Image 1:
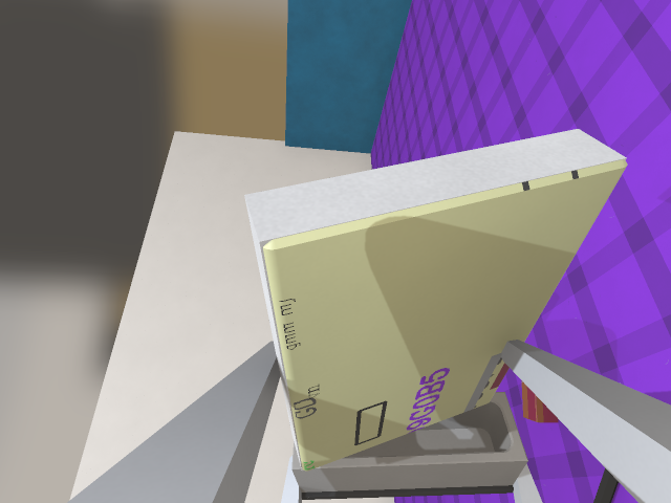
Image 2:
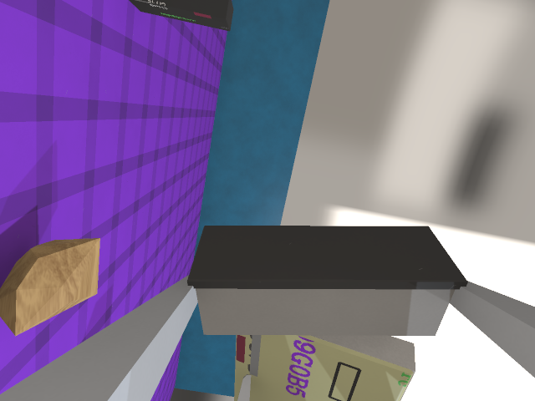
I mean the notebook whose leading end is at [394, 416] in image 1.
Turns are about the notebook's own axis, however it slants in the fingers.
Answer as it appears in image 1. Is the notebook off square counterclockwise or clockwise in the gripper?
counterclockwise
